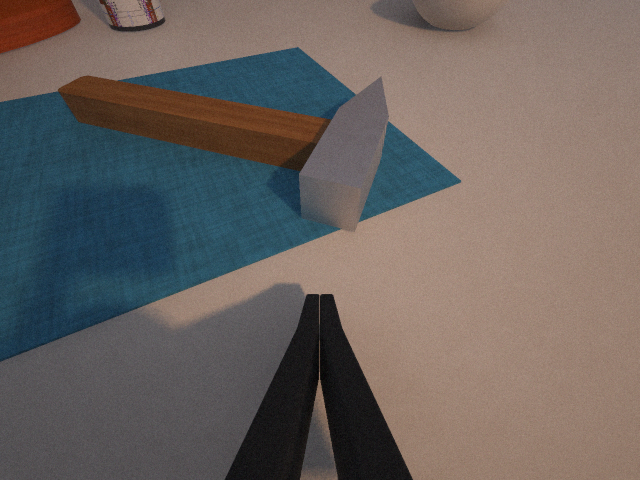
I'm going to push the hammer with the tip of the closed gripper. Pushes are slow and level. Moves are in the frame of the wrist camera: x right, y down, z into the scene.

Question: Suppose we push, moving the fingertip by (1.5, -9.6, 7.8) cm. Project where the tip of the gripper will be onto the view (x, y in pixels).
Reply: (342, 142)

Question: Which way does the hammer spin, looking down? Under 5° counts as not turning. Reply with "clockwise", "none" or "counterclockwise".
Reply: counterclockwise
